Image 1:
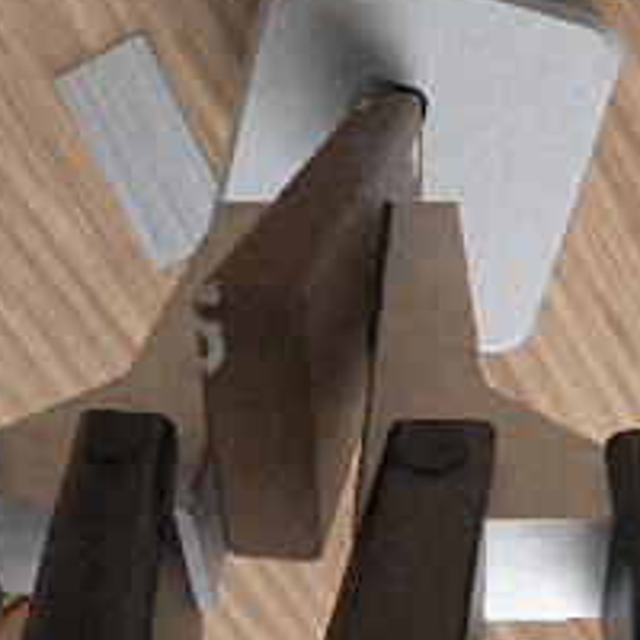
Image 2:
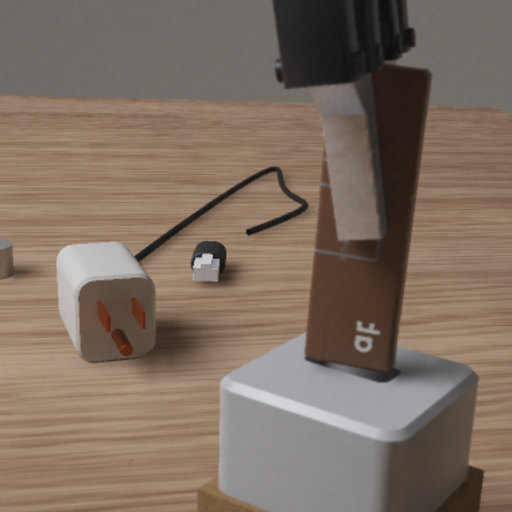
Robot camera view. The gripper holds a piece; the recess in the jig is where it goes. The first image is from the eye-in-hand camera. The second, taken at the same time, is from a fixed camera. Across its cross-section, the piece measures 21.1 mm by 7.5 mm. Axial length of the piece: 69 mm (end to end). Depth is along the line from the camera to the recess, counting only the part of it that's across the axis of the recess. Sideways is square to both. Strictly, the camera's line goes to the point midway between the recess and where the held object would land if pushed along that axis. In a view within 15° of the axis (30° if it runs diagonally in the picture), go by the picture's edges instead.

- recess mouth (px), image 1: (371, 167)
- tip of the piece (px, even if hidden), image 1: (393, 173)
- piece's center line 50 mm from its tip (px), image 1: (313, 327)
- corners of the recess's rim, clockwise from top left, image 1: (357, 71), (432, 92), (385, 258), (314, 238)
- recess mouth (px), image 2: (352, 365)
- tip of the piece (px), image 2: (349, 361)
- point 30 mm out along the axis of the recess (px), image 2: (360, 245)
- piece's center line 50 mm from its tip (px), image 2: (372, 151)
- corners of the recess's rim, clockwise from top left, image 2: (300, 359), (322, 347), (404, 371), (385, 384)
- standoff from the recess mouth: 2 mm
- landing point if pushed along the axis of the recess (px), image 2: (348, 369)
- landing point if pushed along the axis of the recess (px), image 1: (395, 168)
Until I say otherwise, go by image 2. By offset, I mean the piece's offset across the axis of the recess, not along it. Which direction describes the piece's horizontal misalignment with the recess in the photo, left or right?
Left
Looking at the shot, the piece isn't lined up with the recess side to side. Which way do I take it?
Right
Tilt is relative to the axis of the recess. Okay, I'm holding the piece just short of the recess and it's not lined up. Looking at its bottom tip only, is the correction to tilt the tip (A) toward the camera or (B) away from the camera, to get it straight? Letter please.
B
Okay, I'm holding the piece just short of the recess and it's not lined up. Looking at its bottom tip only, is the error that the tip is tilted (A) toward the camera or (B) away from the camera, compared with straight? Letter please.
A
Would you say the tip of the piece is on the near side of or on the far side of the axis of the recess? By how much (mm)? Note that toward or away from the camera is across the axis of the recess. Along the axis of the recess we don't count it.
near side, 3 mm
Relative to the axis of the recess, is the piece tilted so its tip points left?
yes
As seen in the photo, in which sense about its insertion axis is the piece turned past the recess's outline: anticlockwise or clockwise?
anticlockwise
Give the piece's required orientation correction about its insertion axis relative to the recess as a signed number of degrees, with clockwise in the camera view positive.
16°
